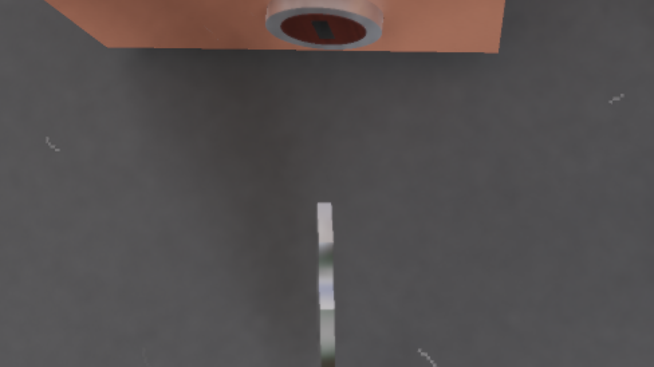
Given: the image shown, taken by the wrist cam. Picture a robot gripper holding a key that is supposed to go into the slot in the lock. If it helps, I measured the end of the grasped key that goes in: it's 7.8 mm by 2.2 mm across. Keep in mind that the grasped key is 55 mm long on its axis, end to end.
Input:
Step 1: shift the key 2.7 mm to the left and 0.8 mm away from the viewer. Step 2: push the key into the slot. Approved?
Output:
Not yet. Swing the key's back end 6 degrees to the left, pivoting on its tip. Roll it 15 degrees anticlockwise, as seen from its back end. Then make that move, and guide it straight in.
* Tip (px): (323, 204)
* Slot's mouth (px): (323, 29)
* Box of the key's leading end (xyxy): [316, 203, 331, 205]
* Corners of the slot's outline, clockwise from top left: (310, 20), (326, 20), (335, 39), (319, 38)
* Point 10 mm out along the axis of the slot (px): (317, 91)
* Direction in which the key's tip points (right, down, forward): [-0.01, -1.00, 0.08]
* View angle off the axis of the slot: 70 degrees
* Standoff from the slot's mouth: 28.0 mm
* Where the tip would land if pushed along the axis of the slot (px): (340, 29)
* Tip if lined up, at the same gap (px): (306, 203)
